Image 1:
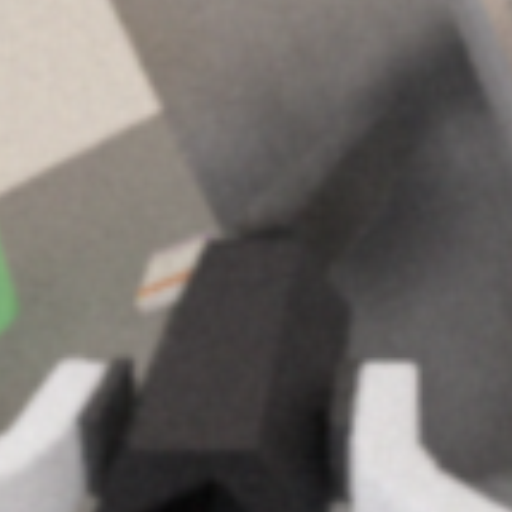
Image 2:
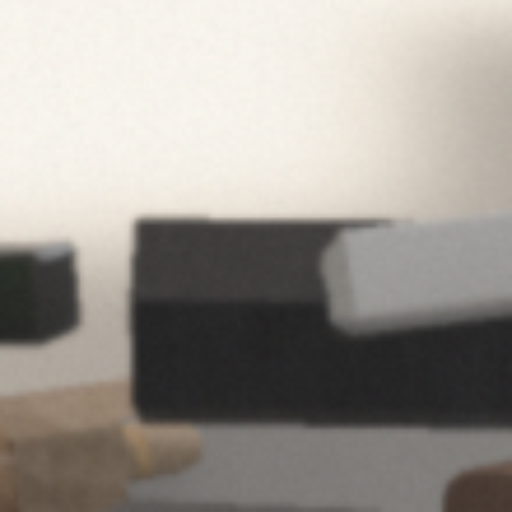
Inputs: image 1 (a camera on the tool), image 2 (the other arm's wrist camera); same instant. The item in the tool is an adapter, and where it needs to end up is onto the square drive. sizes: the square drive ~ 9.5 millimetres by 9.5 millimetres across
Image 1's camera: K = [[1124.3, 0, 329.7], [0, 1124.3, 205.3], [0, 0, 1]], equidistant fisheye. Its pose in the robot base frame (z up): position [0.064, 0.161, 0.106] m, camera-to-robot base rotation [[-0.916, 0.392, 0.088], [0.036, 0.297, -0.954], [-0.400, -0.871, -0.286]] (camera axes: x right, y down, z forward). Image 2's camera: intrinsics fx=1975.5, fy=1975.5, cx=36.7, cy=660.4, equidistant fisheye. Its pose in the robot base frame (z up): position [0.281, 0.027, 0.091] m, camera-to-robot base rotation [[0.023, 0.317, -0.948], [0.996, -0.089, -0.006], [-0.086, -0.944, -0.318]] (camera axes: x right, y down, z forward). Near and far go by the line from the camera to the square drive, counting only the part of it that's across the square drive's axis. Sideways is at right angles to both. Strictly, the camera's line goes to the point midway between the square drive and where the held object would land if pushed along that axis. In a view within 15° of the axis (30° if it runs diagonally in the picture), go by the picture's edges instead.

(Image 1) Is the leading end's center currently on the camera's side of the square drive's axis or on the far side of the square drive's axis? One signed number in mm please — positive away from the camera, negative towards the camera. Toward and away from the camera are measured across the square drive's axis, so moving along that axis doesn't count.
1.6
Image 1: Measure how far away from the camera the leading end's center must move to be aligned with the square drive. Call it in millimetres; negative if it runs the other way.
-1.6
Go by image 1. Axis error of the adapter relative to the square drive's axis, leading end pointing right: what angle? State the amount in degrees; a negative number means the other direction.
-13
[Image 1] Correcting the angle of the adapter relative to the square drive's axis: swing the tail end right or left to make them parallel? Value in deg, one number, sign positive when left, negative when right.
13
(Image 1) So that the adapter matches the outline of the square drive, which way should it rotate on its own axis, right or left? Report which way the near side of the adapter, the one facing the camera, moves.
Right
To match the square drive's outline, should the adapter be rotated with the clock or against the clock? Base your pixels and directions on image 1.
with
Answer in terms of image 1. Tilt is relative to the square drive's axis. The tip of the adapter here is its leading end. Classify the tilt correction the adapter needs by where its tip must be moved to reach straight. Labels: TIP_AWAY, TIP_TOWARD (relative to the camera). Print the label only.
TIP_TOWARD
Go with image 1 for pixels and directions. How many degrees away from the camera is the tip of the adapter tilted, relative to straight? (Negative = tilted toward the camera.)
15°
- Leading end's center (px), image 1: (259, 310)
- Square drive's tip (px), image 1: (276, 255)
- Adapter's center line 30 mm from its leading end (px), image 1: (221, 465)
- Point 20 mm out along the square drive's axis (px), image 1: (198, 344)
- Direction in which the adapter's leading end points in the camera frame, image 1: [0.07, -0.41, 0.91]
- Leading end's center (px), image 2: (136, 322)
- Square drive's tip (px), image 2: (63, 292)
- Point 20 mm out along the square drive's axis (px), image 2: (252, 290)
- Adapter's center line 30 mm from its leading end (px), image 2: (440, 327)
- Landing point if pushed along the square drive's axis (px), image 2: (65, 323)
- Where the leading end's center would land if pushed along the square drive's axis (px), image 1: (286, 278)
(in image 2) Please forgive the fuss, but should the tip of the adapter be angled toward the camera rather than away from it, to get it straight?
No
